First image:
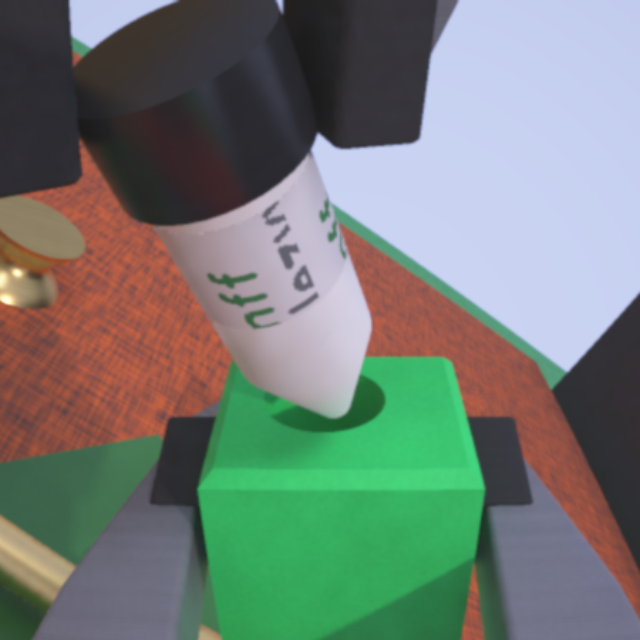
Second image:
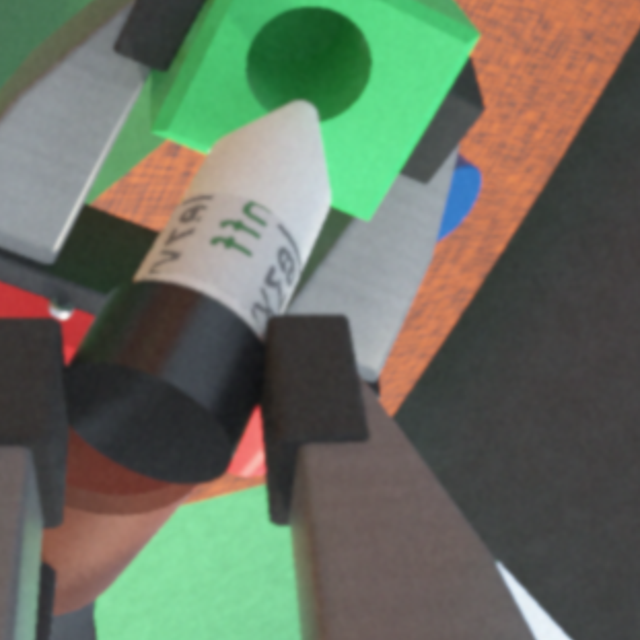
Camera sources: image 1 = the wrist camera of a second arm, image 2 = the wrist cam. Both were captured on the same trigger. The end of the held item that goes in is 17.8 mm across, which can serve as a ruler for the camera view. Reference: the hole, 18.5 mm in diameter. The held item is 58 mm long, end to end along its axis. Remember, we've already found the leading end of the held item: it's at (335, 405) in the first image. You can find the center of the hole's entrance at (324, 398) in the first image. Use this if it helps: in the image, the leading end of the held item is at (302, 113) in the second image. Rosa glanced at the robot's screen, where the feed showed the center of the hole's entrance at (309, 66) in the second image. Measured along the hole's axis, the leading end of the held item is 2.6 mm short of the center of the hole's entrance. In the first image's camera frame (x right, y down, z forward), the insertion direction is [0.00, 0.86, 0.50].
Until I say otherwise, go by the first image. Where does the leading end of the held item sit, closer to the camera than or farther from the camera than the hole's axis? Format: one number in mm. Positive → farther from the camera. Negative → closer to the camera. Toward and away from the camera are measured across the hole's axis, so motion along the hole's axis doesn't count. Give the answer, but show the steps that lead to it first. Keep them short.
The first image: tip at (335, 405), hole at (324, 398)
The second image: tip at (302, 113), hole at (309, 66)
Let g be the gap along the axis, d the offset away from the first image's camera, and s the offset to the right in the first image
s ≈ 1.6 mm
In the first image it looks -1.0 mm out along the axis: 0.85 g + 0.52 d = -1.0
In the second image it looks 6.1 mm out along the axis: 0.39 g - 0.66 d + 0.64 s = 6.1
Solving: g = 2.6 mm, d = -6.2 mm
=> -6.2

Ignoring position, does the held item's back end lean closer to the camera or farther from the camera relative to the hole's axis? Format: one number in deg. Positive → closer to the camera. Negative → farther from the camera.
24

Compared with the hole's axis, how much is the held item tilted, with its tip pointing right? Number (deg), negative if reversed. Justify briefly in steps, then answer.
Tip at (335, 405)
50 mm back along its center line: (197, 114)
If it were straight, that would be at (334, 37)
The difference has a component of 124.4 px left
At about 9.51 px/mm, that's 124.4 / 9.51 = 13.1 mm
Its back end leans asin(13.1 / 50) = 15° that way, so its tip points right
=> 15

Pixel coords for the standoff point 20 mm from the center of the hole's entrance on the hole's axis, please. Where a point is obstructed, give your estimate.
(322, 274)

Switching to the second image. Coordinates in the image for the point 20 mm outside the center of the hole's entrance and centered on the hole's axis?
(329, 124)

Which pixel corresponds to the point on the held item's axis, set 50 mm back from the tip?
(169, 374)

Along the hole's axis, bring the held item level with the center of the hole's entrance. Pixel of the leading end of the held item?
(300, 105)

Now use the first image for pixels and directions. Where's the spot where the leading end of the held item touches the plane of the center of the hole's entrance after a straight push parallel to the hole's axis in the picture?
(335, 420)
